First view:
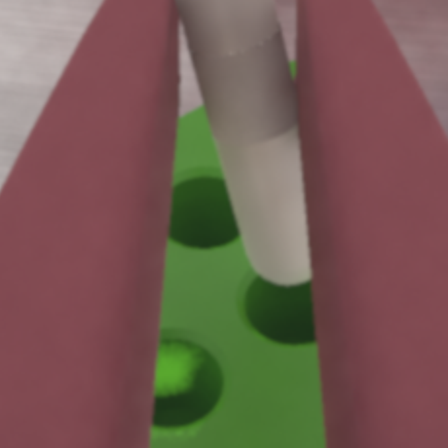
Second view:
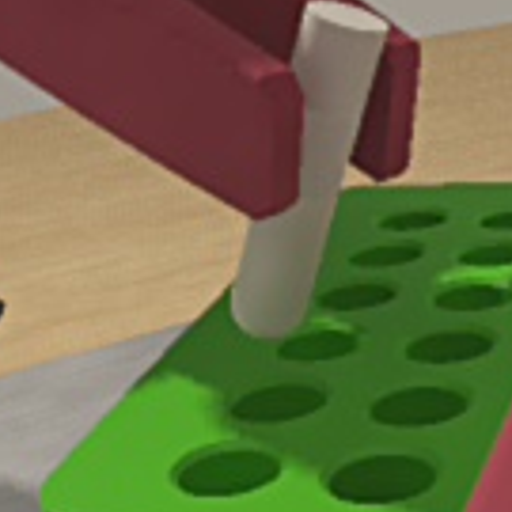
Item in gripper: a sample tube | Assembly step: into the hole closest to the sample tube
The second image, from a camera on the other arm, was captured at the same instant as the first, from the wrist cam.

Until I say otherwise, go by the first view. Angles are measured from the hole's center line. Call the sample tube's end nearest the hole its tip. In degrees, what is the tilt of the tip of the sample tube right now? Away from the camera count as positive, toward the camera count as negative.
-16°

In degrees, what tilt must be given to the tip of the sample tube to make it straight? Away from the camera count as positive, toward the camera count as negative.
+16°

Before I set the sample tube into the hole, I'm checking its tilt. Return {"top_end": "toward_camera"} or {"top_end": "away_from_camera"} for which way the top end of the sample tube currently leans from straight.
{"top_end": "away_from_camera"}

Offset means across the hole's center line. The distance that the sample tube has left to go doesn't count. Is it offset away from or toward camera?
Toward

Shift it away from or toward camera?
Away

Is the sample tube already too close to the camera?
Yes

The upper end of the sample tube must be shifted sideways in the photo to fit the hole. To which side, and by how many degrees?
Right, 14°
